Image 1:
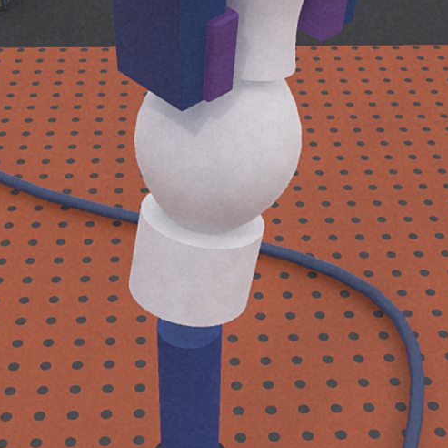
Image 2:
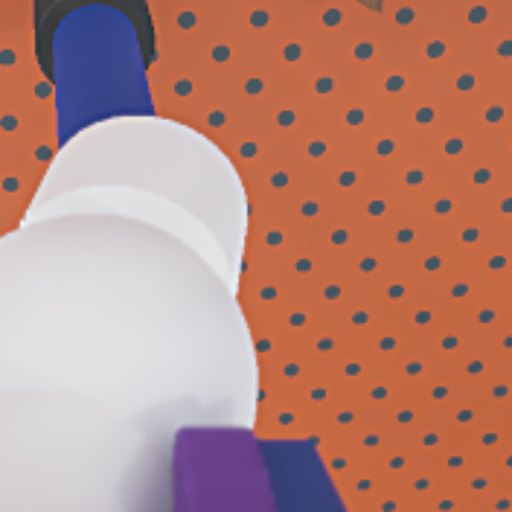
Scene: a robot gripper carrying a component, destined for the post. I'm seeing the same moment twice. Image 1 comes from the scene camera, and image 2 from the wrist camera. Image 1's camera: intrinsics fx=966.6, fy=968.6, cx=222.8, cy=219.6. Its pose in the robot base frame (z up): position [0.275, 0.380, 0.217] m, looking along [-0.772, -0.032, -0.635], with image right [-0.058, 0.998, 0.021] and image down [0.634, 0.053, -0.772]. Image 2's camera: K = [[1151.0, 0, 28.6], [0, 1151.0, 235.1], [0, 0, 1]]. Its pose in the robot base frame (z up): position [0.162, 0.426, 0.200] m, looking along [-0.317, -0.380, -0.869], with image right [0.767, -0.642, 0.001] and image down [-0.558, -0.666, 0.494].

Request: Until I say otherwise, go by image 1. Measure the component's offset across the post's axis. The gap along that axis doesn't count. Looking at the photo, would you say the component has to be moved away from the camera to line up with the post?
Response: Yes
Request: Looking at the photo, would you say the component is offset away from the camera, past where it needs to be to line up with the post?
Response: No
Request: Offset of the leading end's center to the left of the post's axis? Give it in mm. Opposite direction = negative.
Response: 0
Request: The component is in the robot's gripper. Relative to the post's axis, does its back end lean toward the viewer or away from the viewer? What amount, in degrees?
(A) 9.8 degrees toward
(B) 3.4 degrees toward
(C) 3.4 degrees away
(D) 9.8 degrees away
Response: D
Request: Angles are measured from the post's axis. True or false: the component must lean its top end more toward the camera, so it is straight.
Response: True
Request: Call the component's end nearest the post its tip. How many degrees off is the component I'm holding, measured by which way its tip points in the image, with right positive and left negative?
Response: -9.5°
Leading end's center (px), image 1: x=188, y=291
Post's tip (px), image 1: x=189, y=324
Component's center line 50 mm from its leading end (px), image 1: x=232, y=63
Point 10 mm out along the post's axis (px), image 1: x=189, y=290
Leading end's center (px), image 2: x=143, y=209
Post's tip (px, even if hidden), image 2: x=114, y=177
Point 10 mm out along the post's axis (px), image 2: x=119, y=213
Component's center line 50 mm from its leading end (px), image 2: x=52, y=489
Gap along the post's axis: 13 mm
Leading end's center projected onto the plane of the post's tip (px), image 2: x=134, y=162
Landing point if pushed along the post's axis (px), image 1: x=188, y=335
